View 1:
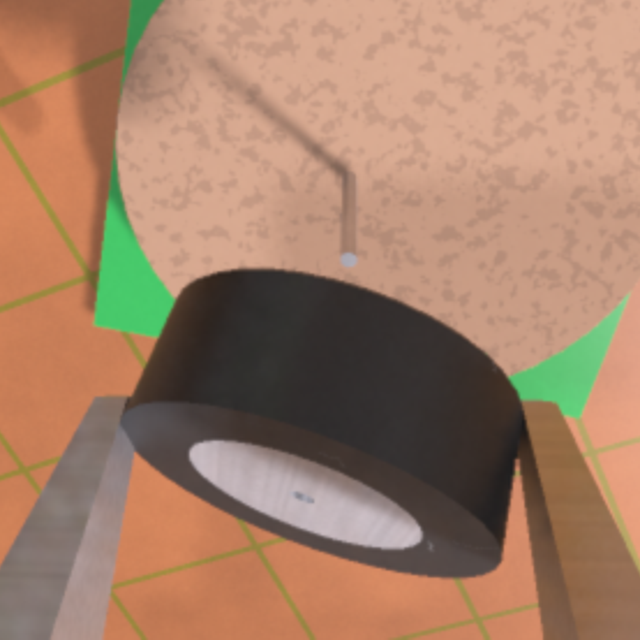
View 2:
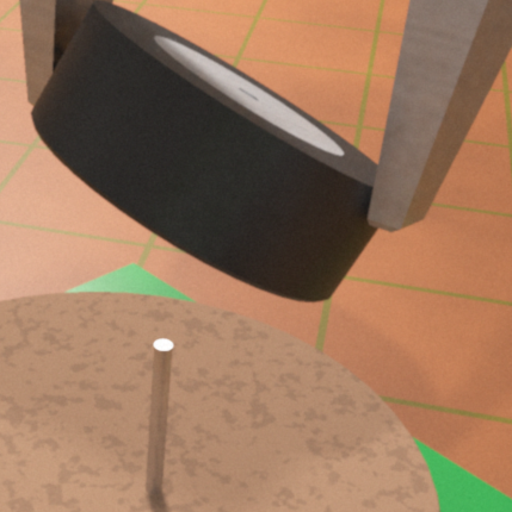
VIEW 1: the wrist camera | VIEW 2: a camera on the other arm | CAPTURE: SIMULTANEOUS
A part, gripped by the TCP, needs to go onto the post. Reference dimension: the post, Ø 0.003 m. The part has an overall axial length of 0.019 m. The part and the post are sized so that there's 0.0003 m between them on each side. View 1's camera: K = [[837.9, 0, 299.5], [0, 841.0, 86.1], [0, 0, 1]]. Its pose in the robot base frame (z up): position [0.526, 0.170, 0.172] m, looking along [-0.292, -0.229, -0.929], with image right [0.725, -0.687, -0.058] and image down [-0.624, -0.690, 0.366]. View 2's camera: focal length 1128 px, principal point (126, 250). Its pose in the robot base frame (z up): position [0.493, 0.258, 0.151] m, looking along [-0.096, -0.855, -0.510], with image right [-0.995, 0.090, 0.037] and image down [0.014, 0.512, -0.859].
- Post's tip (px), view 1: (348, 260)
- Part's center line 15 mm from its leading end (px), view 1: (311, 466)
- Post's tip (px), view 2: (163, 344)
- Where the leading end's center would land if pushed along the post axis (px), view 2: (171, 344)
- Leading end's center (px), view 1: (341, 365)
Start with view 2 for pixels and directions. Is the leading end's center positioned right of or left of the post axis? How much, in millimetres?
Right, 1.3 mm
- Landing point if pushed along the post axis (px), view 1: (343, 264)
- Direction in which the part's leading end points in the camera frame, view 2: [-0.51, 0.82, 0.27]
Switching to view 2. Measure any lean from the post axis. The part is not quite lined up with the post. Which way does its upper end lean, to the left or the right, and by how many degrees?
To the right, 28°
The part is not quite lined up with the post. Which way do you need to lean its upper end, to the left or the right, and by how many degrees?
To the left, 28°
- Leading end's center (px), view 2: (181, 202)
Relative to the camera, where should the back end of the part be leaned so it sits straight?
Toward the camera
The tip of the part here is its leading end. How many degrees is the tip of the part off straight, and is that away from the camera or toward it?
14°, toward the camera
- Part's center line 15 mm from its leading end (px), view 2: (234, 118)
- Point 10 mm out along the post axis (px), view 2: (166, 293)
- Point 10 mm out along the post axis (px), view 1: (348, 293)
